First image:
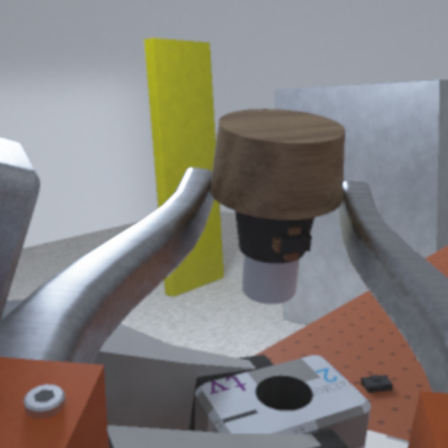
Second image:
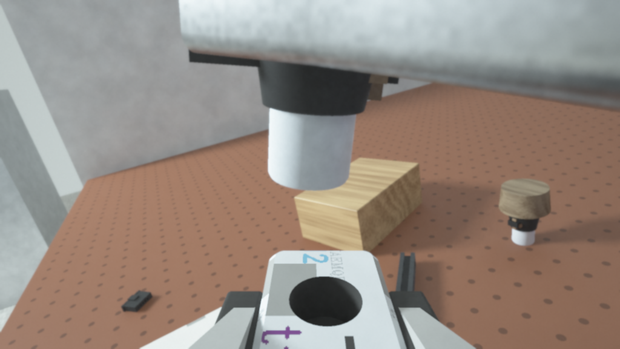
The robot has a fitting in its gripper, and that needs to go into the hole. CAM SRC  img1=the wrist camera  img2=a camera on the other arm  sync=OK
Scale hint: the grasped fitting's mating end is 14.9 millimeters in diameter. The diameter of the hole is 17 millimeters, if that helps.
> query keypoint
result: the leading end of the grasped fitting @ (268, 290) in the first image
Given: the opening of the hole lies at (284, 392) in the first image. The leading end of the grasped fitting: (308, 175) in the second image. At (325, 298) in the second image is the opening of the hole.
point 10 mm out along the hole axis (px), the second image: (326, 261)

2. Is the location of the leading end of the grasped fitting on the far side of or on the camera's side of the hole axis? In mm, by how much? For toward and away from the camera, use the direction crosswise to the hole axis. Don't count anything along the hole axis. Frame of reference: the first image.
far side, 0.8 mm

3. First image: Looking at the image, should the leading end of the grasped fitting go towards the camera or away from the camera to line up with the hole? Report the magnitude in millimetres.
towards, 0.8 mm

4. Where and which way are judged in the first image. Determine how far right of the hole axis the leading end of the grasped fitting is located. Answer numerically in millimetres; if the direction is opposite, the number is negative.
-6.2

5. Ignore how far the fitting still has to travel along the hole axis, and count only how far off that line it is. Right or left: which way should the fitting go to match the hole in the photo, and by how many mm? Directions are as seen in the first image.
Right, 6.2 mm
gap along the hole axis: 32.2 mm
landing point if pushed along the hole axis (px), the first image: (263, 389)
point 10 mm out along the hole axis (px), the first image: (286, 363)
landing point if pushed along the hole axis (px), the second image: (308, 314)
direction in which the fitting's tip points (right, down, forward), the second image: [-0.07, 0.93, 0.36]

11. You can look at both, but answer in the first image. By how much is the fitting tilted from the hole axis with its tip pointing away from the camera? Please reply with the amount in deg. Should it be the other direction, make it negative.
4

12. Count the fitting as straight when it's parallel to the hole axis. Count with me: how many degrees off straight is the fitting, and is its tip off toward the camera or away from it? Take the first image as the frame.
4 degrees, away from the camera.
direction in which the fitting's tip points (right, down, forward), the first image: [-0.07, 0.90, 0.43]
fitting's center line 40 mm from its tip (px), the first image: (280, 148)
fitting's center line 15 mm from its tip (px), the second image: (314, 93)

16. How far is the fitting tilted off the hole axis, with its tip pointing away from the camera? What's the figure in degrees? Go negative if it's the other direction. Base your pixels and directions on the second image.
1
